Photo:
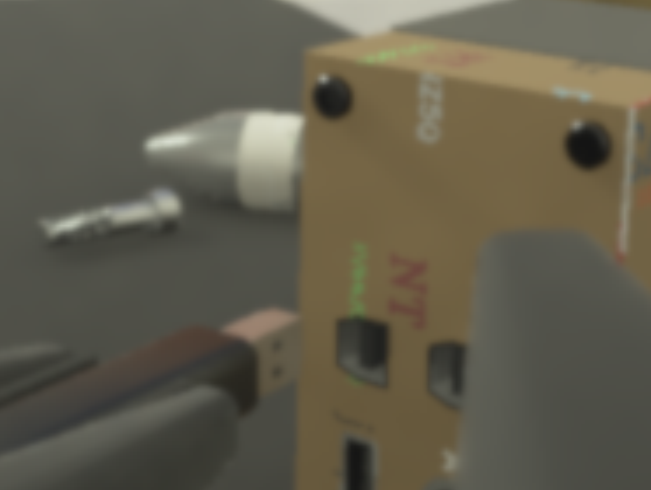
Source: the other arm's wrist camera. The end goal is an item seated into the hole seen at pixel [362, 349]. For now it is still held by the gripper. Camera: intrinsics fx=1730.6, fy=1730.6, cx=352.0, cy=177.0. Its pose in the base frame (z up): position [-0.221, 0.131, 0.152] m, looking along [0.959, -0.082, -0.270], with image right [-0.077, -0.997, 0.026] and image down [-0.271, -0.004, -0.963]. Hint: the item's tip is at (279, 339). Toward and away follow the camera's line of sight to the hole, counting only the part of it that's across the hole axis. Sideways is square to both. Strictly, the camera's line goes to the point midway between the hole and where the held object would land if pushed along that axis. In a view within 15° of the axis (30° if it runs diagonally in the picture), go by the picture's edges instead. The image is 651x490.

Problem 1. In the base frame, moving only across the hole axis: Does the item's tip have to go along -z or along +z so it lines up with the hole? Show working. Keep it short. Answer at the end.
Move toward the bottom of the picture ≈ 5.8 mm, along [-0.35, -0.42, -0.83]
Move to the far side ≈ 6.7 mm, along [0.54, 0.64, -0.55]
z: 5.8 × -0.83 + 6.7 × -0.55 = -8.5 mm
=> -z

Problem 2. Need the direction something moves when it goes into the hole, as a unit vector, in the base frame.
[0.77, -0.64, 0.00]

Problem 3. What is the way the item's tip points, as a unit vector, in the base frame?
[0.79, -0.61, 0.00]

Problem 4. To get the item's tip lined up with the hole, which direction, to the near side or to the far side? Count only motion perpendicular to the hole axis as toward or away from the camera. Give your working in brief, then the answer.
Tip at (279, 339), hole at (362, 349)
Gap along the axis ≈ 22.3 mm
Pushed straight in, it lands at (378, 294)
Its miss has a component of 37.7 px to the near side
Scale that way ≈ 5.58 px/mm
Offset = 37.7 / 5.58 = 6.8 mm
=> far side

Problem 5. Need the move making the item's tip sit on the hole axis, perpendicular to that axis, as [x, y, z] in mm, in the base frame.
[1.5, 1.8, -8.6]
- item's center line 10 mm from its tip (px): (232, 363)
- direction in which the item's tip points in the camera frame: [0.55, -0.21, 0.81]
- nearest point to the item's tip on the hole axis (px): (263, 397)
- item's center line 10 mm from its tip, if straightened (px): (229, 362)
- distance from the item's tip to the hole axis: 8.9 mm
